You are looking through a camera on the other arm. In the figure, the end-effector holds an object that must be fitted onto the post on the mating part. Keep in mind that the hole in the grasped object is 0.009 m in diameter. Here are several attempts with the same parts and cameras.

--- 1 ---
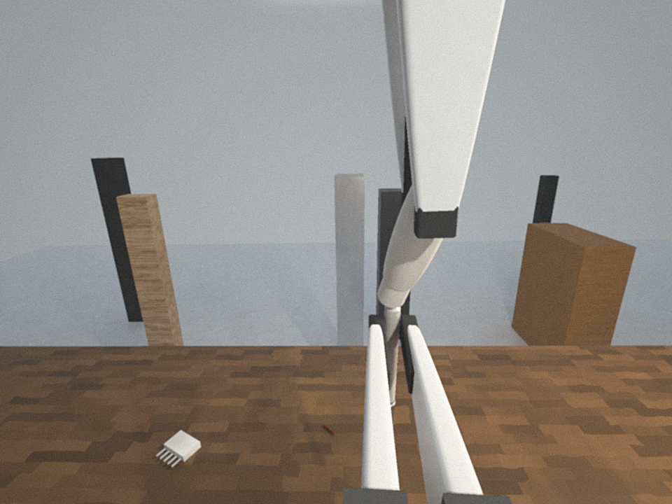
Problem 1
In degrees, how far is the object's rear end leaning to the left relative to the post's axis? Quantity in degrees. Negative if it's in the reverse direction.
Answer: -12

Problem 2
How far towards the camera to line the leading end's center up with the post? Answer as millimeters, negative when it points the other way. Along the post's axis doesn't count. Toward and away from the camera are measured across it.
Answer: -1

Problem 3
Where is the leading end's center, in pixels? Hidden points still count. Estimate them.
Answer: [390, 296]

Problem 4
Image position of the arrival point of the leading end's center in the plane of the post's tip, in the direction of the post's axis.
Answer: [390, 305]

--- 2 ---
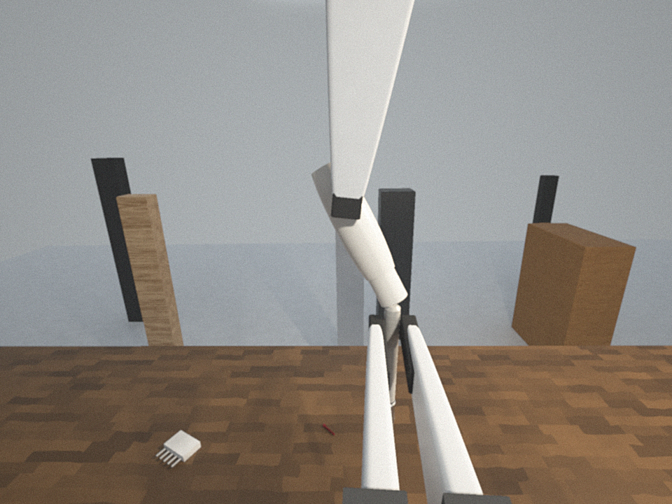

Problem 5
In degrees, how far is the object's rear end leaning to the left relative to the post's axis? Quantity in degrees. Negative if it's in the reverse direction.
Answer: 29

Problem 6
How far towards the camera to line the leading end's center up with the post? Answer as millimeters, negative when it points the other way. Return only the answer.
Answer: -5

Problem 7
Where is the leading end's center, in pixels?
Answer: [394, 300]

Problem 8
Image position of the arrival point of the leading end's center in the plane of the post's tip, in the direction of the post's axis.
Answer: [393, 309]

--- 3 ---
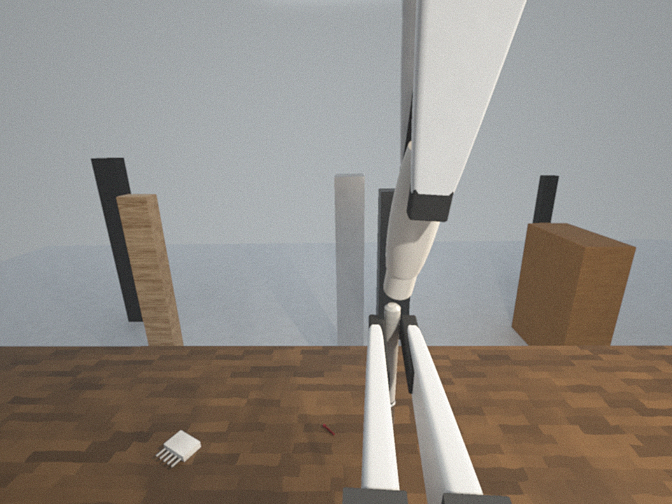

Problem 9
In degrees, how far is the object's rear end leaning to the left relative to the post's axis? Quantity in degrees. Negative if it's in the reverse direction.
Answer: -6

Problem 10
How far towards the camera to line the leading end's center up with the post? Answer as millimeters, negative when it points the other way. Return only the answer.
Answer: -4

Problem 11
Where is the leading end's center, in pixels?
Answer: [397, 289]

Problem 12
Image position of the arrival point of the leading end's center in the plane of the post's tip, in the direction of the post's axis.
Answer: [396, 309]

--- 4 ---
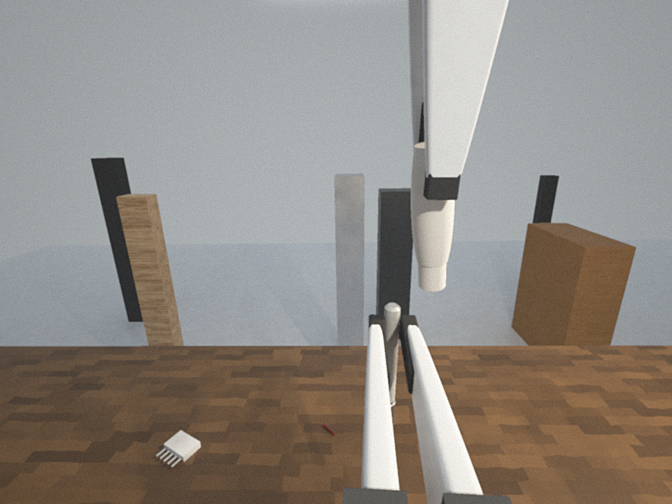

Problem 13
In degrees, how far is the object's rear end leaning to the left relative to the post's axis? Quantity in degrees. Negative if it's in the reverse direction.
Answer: 5

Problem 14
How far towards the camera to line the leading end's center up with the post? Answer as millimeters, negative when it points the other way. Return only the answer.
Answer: 16

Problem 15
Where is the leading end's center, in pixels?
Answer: [431, 284]

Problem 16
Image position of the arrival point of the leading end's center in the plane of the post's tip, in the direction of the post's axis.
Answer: [430, 295]

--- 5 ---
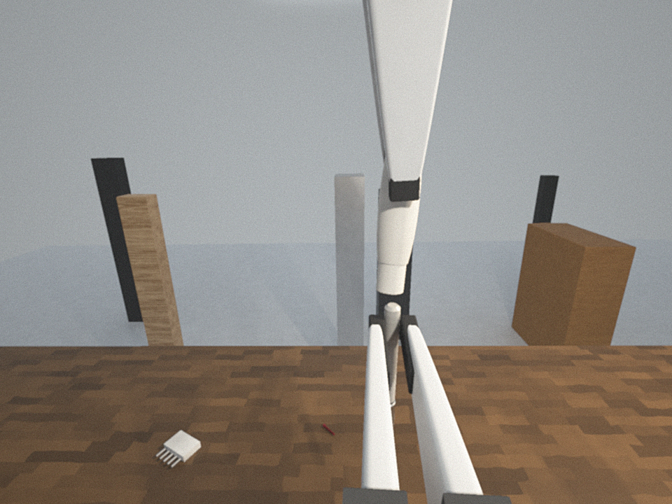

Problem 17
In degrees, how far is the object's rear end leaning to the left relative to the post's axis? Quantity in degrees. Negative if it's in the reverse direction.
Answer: -3

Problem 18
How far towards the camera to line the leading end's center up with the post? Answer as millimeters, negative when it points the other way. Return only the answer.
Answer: 4

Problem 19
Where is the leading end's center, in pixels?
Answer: [389, 290]

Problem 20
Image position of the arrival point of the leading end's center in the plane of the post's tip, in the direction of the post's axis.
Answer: [388, 301]
